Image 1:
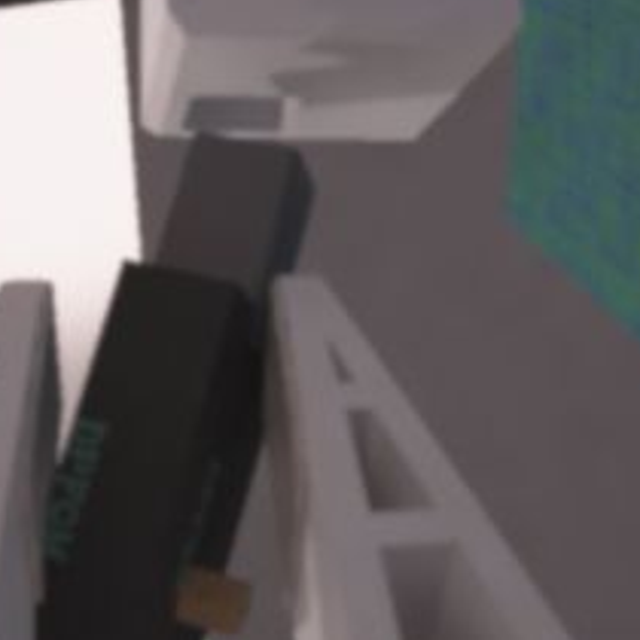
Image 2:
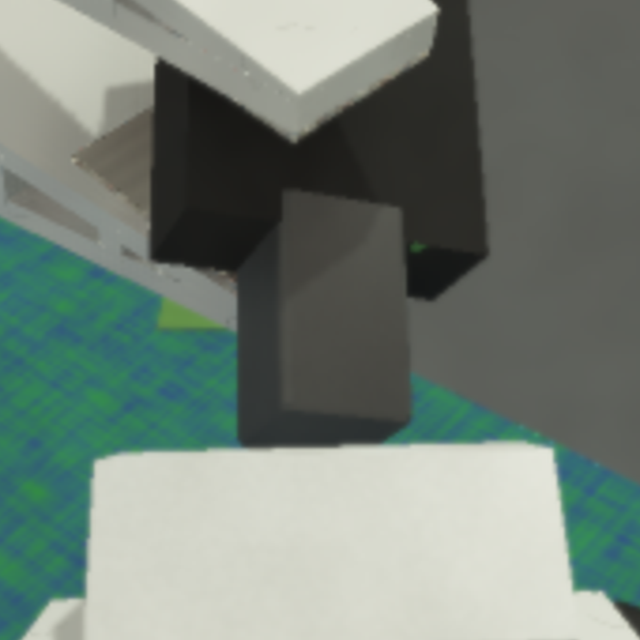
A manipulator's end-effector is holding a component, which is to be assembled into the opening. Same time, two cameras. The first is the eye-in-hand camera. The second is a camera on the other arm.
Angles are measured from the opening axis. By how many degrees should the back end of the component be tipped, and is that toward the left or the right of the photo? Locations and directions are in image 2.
1.6°, toward the left.
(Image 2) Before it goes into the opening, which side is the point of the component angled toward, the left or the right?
It's angled toward the left.
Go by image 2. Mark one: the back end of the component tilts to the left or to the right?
right
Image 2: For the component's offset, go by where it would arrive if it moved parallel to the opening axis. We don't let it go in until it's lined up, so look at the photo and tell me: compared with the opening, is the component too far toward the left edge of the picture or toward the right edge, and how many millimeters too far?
Toward the left edge, 6.7 mm
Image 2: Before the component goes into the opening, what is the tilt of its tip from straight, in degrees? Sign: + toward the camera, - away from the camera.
-17.0°
